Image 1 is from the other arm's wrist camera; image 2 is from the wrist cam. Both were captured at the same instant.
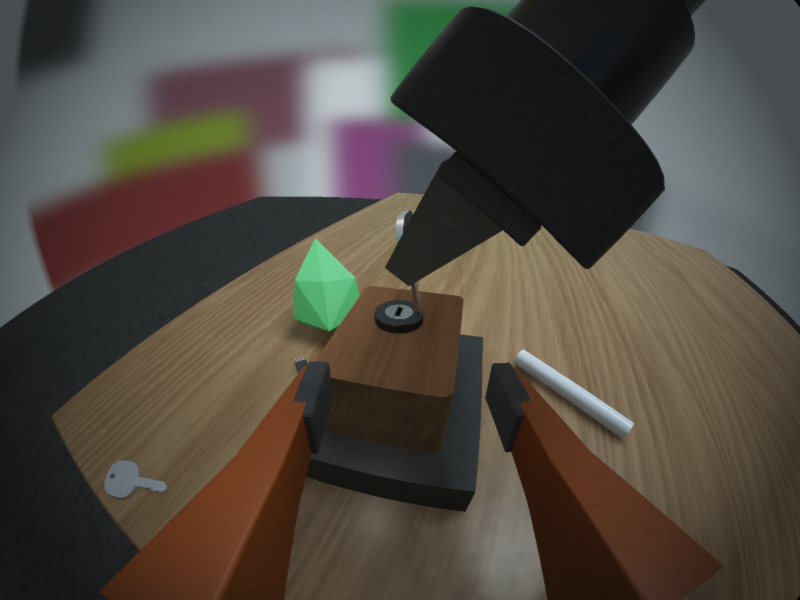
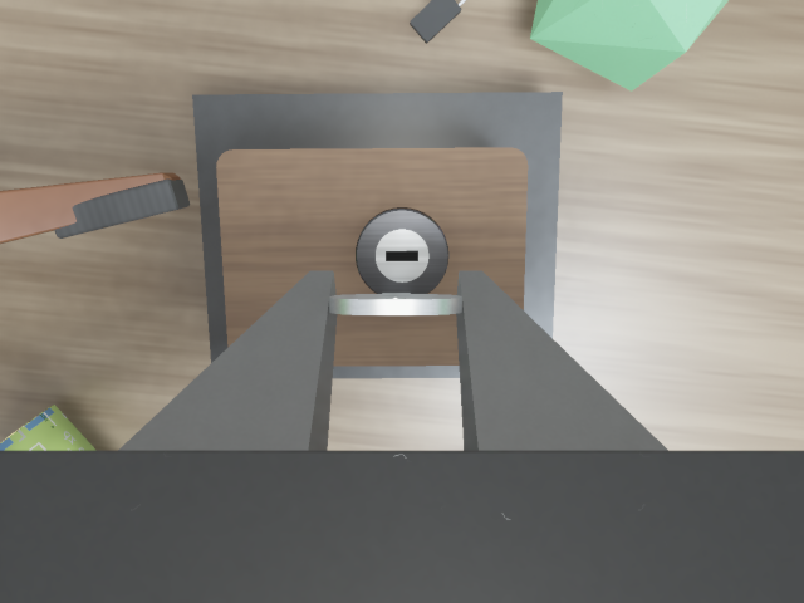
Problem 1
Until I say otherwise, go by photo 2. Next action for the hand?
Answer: Swing the grasped part's back end 10° toward the bottom of the picture, pivoting on its tip. Shift the grasped part 1.1 mm right and 10.2 mm toward the top of the picture. Then push it straight in.
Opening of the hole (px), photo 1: (398, 311)
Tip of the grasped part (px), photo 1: (419, 313)
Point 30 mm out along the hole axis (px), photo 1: (399, 253)
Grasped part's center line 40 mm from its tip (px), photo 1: (407, 231)
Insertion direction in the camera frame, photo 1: [0.00, 0.87, 0.50]
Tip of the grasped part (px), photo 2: (397, 296)
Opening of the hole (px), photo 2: (402, 256)
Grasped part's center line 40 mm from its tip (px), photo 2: (395, 304)
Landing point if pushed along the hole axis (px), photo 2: (397, 295)
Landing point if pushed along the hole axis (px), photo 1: (419, 315)

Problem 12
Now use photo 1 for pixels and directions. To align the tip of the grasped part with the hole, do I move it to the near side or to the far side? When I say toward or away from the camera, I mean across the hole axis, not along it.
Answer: Far side

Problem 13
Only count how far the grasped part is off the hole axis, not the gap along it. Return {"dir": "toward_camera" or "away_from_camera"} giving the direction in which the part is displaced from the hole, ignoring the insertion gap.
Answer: {"dir": "toward_camera"}

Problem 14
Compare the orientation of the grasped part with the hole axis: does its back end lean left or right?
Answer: Left

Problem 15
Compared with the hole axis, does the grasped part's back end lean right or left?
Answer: Left
